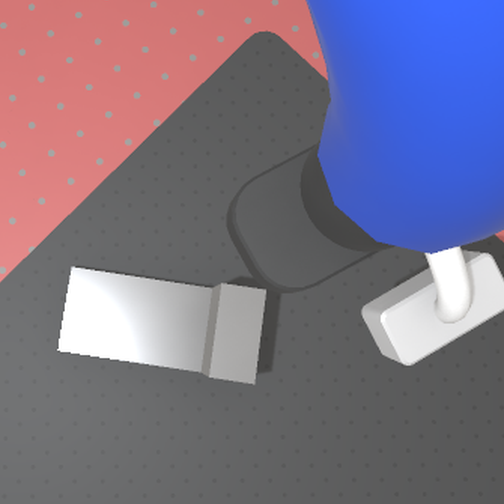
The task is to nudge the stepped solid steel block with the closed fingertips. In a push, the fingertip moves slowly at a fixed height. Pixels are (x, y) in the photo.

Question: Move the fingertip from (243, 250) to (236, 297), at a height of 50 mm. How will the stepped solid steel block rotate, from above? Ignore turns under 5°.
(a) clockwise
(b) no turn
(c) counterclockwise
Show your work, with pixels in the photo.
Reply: In the photo, it goes mostly down.
The center of mass is at (186, 326).
The push's line passes right of the center of mass.
Pushing down, right of the center of mass, turns it clockwise.
Answer: a
